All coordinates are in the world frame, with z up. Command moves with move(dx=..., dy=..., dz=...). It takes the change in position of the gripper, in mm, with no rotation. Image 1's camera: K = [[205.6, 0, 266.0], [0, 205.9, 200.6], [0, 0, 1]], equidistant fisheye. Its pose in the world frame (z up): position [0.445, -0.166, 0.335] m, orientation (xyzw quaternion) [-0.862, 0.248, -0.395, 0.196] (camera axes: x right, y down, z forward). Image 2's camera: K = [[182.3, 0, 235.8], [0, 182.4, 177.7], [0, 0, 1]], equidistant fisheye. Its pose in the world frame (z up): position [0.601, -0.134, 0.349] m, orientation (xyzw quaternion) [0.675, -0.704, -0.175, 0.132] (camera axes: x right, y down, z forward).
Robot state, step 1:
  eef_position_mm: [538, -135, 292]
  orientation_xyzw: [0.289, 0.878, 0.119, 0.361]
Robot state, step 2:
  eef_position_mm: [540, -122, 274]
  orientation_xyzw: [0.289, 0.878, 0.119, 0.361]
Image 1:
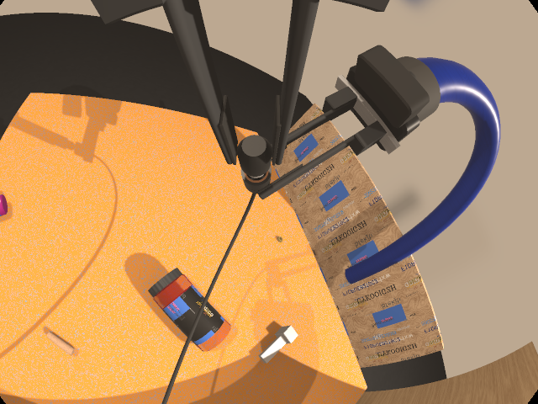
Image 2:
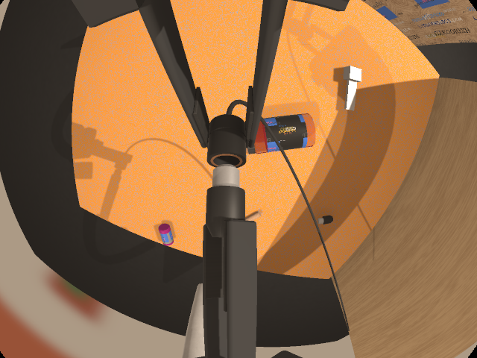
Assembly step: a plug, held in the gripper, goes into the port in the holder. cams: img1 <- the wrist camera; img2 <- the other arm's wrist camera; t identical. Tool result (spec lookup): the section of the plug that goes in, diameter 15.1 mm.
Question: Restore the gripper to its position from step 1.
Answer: move(dx=-2, dy=-13, dz=18)
